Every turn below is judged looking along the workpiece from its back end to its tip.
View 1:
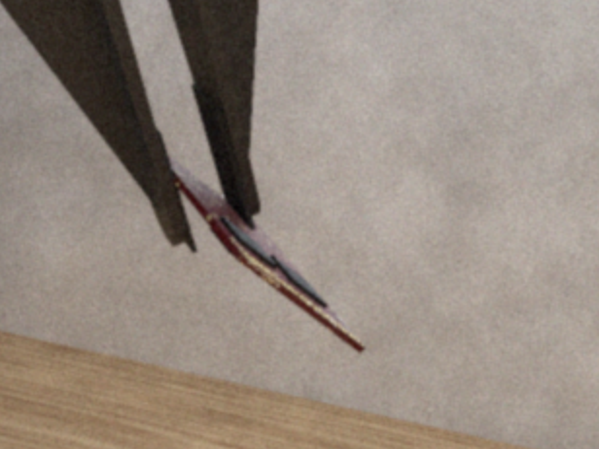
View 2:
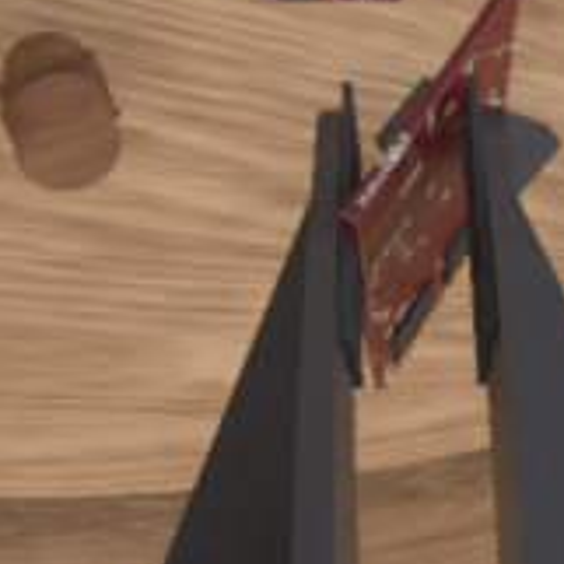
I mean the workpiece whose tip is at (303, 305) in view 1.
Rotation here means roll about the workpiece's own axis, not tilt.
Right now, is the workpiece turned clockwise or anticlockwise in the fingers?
Clockwise
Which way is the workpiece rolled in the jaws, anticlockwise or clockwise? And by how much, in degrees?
32 degrees clockwise
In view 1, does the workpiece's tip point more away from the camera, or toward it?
Toward
